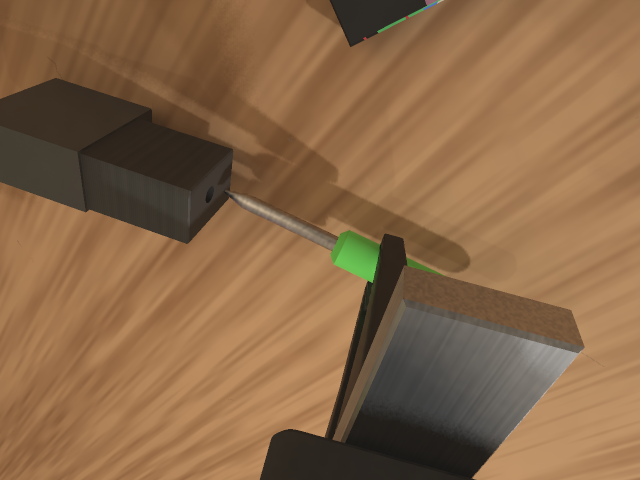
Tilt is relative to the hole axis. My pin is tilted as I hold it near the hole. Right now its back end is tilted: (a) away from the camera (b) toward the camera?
a
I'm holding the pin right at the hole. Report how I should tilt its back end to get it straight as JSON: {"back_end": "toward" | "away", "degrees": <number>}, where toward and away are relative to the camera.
{"back_end": "toward", "degrees": 5}
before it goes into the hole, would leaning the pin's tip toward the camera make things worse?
yes
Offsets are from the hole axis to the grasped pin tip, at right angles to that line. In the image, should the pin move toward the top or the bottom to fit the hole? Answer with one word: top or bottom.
bottom
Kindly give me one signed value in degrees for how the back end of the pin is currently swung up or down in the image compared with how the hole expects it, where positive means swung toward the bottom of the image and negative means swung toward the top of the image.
+7°
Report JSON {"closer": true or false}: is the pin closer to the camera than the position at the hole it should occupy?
{"closer": false}
